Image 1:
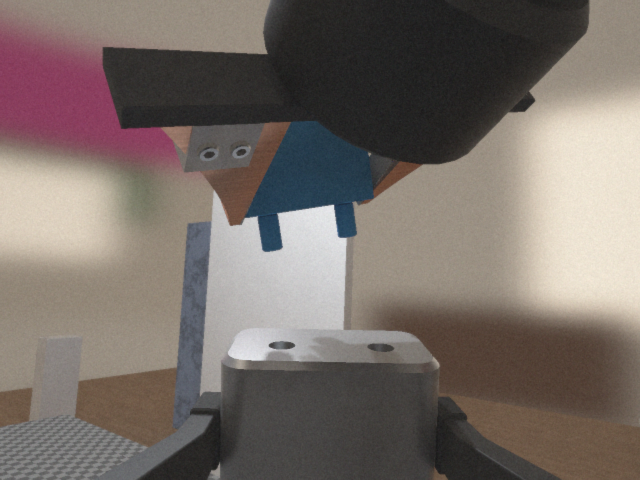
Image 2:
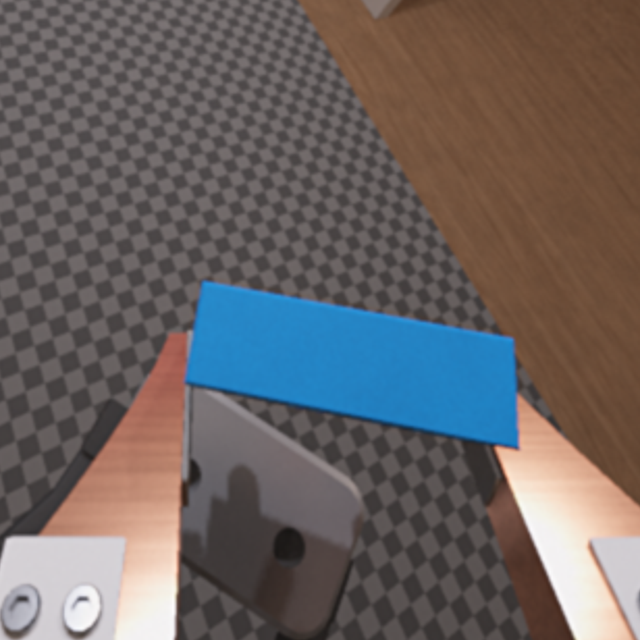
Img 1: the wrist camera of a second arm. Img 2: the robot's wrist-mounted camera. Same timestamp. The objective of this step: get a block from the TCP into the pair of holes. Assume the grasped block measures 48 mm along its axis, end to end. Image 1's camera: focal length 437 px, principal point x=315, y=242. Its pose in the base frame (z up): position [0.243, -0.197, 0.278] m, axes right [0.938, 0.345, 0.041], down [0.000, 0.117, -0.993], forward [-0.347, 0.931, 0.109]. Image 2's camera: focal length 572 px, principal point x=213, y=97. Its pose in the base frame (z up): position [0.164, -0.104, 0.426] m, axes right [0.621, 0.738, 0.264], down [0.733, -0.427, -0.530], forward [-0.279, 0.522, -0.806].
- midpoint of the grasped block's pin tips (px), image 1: x=311, y=243
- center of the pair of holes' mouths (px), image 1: x=331, y=346
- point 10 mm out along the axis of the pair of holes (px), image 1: x=332, y=313
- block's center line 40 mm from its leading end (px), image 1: x=295, y=133
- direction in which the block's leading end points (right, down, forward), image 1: [0.14, 0.98, 0.11]
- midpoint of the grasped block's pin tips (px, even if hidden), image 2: x=305, y=372
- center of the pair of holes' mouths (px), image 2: x=236, y=511
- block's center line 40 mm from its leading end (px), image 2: x=341, y=363
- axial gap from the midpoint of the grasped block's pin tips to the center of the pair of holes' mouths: 28 mm
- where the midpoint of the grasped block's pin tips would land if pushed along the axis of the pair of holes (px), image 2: x=273, y=369
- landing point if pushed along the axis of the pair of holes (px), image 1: x=309, y=318
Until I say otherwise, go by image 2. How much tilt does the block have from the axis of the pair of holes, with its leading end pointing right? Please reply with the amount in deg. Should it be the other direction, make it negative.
9
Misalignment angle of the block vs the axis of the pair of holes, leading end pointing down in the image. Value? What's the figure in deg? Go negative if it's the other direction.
3
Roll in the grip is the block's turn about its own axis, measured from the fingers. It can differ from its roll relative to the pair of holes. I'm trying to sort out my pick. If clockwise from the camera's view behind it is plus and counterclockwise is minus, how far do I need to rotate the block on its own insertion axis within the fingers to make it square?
-10°
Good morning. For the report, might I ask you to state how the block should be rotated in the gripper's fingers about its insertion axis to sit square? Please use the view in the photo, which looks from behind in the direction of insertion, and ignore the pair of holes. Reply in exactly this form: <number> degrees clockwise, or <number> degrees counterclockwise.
10 degrees counterclockwise
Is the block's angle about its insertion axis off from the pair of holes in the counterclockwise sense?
Yes.
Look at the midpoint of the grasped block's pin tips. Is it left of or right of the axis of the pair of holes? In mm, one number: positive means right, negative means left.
11
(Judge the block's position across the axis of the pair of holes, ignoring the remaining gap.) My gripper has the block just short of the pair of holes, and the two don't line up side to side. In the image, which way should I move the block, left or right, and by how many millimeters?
Left, 11 mm
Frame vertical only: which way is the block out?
Toward the top
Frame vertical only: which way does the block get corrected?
Toward the bottom
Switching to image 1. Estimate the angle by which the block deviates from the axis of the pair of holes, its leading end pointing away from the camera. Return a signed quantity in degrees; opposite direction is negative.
2
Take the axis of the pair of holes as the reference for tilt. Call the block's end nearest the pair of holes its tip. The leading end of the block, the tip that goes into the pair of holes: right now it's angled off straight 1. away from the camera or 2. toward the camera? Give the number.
1
